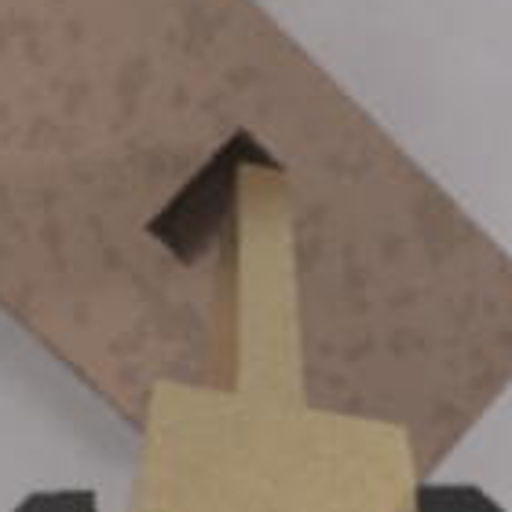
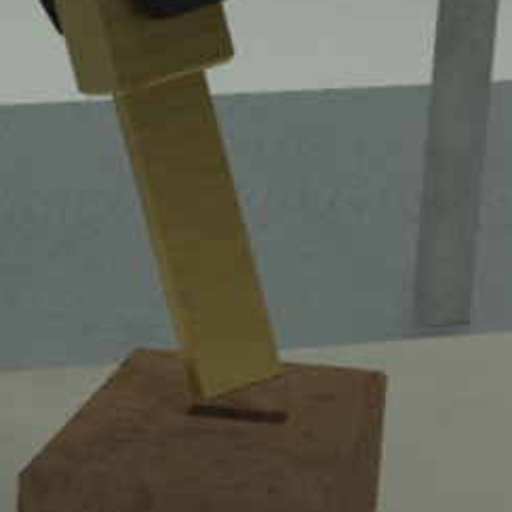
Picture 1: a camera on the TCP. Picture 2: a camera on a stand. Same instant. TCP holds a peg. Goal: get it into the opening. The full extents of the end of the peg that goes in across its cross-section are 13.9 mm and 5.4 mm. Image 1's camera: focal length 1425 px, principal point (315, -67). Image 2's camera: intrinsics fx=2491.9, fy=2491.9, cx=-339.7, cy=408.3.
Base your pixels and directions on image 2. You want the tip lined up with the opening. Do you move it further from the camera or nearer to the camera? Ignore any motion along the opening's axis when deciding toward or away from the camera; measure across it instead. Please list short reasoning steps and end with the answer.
Image 2: tip at (238, 386), opening at (235, 413)
Image 1: tip at (249, 223), opening at (215, 198)
Let g be the gap along the axis, d the offset away from image 2's camera, and s the offset to the right in image 2
s ≈ 0.1 mm
In image 2 it looks 4.3 mm out along the axis: 0.96 g + 0.27 d = 4.3
In image 1 it looks 4.7 mm out along the axis: 0.26 g - 0.95 d - 0.14 s = 4.7
Solving: g = 5.5 mm, d = -3.5 mm
Answer: further
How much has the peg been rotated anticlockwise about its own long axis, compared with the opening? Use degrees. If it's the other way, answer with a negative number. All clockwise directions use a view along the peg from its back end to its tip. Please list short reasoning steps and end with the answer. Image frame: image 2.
Across its tip, its midline runs from (201, 399) to (274, 374)
Matched to the opening, that would run from (199, 394) to (277, 378)
So it's rolled about 34° anticlockwise
Answer: 34
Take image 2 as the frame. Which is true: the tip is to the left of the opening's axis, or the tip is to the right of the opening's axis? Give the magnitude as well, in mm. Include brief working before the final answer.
Tip at (238, 386), opening at (235, 413)
Gap along the axis ≈ 5.4 mm
Pushed straight in, it lands at (235, 418)
Its miss has a component of 0.6 px to the right
Scale that way ≈ 6.28 px/mm
Offset = 0.6 / 6.28 = 0.1 mm
Answer: 0.1 mm right
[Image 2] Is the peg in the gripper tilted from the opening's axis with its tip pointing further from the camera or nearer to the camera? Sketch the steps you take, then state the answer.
If it were straight, the peg would be seen about 75° from end-on
It's seen about 78° from end-on
Its back end leans 78 - 75 = 3° further from the camera, so its tip points nearer to the camera
Answer: nearer
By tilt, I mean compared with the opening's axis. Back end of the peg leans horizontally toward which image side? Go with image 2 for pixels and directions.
Left
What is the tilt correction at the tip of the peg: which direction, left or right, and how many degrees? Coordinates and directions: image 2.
Left, 18°
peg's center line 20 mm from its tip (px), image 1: (250, 309)
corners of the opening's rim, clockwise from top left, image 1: (240, 126), (284, 169), (190, 271), (145, 228)
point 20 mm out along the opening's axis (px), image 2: (243, 294)
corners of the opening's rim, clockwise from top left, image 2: (191, 402), (288, 412), (281, 424), (183, 413)
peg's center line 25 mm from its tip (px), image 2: (199, 239)
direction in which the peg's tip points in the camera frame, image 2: [0.29, 0.95, 0.16]
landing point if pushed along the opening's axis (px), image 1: (239, 213)
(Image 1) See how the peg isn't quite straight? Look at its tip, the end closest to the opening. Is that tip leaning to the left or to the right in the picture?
Right
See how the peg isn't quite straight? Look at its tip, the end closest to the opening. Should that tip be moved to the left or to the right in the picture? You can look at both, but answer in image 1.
Left
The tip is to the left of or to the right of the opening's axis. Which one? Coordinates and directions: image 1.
right
